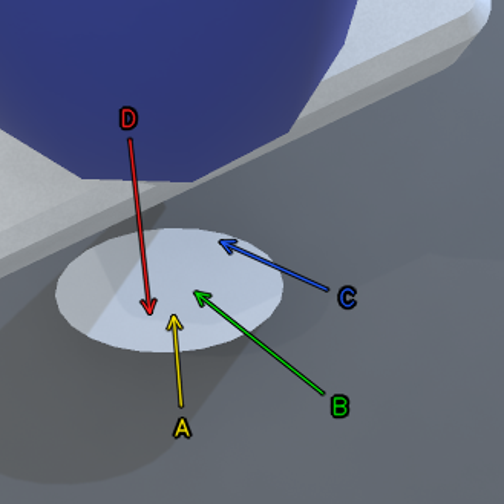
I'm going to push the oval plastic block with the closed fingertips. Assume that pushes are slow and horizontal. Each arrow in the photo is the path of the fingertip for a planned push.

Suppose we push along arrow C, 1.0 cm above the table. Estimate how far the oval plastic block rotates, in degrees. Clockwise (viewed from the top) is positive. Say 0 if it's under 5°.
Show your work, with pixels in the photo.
The push goes from (326, 289) to (221, 242).
In the photo, it goes mostly left.
The center of mass is at (171, 292).
The push's line passes above the center of mass.
Pushing left, above the center of mass, turns it counterclockwise.
Answer: -25
